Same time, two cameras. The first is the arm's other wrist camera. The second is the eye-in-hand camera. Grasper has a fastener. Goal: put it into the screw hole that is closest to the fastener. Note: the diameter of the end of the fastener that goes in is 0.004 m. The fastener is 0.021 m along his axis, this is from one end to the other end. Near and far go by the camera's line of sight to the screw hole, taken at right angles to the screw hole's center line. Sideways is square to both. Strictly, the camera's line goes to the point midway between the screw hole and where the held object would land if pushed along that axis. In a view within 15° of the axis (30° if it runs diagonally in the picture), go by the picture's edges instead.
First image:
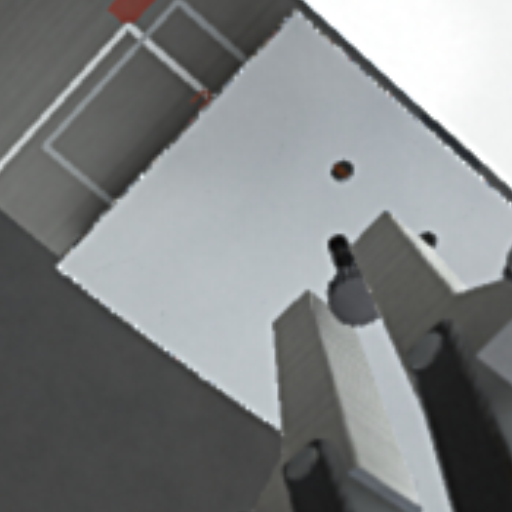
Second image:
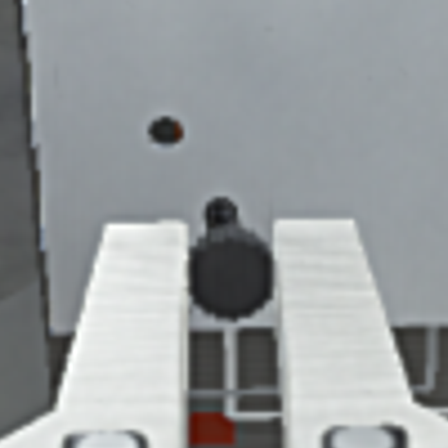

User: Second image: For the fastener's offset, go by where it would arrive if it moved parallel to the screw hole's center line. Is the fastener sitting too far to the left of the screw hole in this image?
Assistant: No

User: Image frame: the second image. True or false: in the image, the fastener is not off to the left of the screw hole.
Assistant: True

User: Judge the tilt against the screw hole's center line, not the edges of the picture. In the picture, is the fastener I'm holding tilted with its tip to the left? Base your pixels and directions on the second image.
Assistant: Yes

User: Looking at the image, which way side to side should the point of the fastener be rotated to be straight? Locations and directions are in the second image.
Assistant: Right
